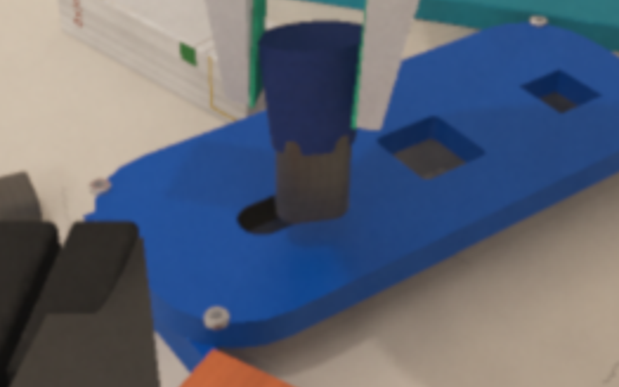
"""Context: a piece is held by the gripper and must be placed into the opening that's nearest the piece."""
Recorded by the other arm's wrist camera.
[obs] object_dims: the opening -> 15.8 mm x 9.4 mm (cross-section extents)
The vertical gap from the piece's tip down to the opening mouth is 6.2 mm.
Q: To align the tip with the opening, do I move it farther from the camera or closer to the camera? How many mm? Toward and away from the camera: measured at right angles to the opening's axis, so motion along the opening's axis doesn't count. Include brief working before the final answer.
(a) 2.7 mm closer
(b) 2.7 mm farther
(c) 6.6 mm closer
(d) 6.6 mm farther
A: Tip at [312, 210], opening at [276, 212]
Gap along the axis ≈ 6.2 mm
Pushed straight in, it lands at [311, 235]
Its miss has a component of 22.0 px closer to the camera
Scale that way ≈ 3.35 px/mm
Offset = 22.0 / 3.35 = 6.6 mm
Answer: d

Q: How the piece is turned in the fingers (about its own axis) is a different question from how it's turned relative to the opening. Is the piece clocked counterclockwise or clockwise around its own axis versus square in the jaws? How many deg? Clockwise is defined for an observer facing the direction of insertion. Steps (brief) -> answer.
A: Across its tip, its midline runs from [278, 213] to [346, 206]
Square in the fingers, that would run from [278, 204] to [346, 215]
So it's rolled about 24° counterclockwise
Answer: 24° counterclockwise

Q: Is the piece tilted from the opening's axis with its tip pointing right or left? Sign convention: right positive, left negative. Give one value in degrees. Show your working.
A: Tip at [312, 210]
30 mm back along its center line: [314, 71]
If it were straight, that would be at [316, 73]
The difference has a component of 1.5 px left
At about 5.88 px/mm, that's 1.5 / 5.88 = 0.3 mm
Its top leans asin(0.3 / 30) = 1° that way, so its tip points right
Answer: 1

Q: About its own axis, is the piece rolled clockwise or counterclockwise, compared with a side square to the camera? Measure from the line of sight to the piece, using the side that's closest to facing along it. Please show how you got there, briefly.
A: Across its tip, its midline runs from [278, 213] to [346, 206]
Square to the camera, that would run from [277, 209] to [347, 210]
So it's rolled about 12° counterclockwise
Answer: counterclockwise

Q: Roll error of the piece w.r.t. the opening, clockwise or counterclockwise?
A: clockwise

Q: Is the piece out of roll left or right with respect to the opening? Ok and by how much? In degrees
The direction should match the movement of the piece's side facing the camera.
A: 24° left

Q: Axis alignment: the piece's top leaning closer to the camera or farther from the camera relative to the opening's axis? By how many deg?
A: 1° farther

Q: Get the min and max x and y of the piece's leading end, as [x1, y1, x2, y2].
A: [277, 196, 347, 223]
